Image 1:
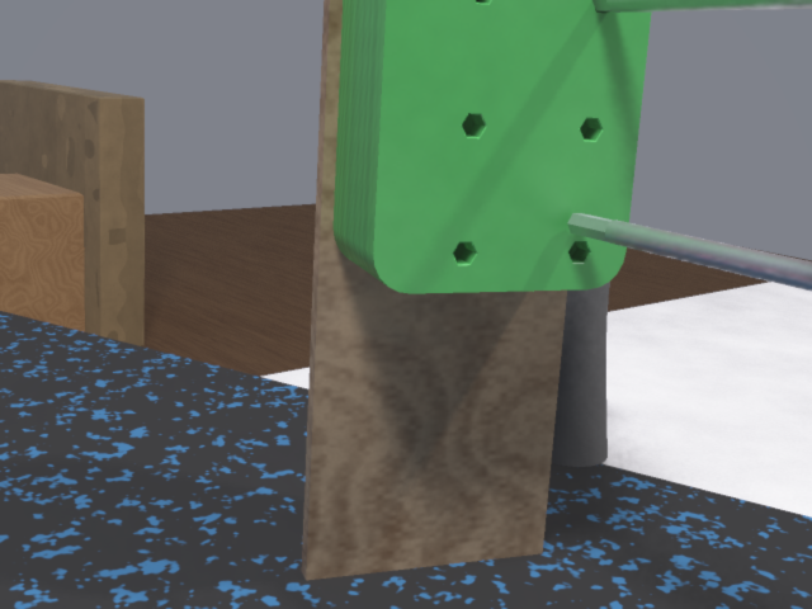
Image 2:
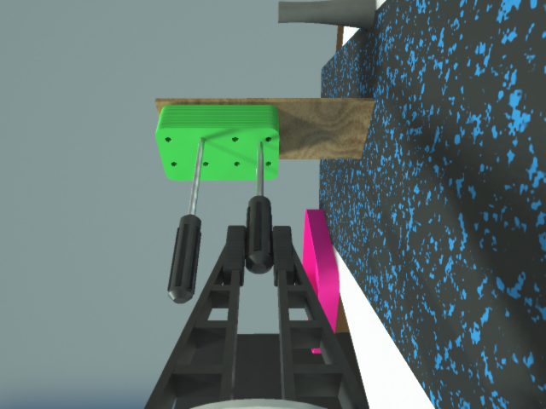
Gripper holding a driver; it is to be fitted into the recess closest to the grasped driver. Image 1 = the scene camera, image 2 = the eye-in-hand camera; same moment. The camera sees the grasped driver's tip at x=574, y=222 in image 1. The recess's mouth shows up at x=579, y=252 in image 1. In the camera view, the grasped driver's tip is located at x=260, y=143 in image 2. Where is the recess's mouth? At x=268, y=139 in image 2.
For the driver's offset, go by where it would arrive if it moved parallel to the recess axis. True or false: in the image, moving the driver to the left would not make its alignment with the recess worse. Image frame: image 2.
False

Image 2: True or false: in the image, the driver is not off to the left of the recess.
False

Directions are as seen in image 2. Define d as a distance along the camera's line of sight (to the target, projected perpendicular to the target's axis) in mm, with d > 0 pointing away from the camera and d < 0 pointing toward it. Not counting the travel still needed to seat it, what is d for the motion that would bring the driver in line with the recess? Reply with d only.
-2

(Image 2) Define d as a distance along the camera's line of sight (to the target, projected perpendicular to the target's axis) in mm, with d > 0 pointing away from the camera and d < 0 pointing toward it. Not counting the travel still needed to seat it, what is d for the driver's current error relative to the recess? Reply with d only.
2

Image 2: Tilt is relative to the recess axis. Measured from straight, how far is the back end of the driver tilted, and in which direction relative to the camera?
16°, toward the camera
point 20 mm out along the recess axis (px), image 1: x=634, y=274
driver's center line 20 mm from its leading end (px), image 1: x=655, y=241
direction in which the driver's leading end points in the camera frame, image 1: [-0.58, -0.21, 0.79]
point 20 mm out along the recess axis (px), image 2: x=269, y=159
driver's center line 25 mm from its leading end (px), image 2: x=260, y=160
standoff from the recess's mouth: 2 mm
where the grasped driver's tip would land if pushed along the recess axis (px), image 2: x=260, y=142
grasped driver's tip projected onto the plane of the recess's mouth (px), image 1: x=570, y=221
